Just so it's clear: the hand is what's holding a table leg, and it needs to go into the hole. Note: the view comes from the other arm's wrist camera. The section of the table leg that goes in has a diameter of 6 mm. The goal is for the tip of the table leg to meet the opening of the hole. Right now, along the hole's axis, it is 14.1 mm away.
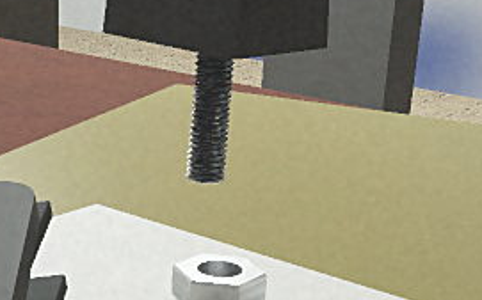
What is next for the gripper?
Move the table leg 3.2 mm right and 1.2 mm towards the camera. Then push it straight in.

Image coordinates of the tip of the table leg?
[205, 178]

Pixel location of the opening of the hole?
[219, 268]

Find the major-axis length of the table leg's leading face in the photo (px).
38

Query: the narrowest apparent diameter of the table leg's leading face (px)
10

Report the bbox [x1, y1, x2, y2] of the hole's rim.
[196, 260, 243, 277]

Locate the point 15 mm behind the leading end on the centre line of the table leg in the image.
[213, 82]

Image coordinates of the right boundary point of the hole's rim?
[243, 270]

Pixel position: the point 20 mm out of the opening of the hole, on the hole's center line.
[228, 145]

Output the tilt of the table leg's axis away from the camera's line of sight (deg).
74

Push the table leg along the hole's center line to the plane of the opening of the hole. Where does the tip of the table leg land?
[200, 264]

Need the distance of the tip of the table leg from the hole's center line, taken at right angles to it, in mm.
3.4
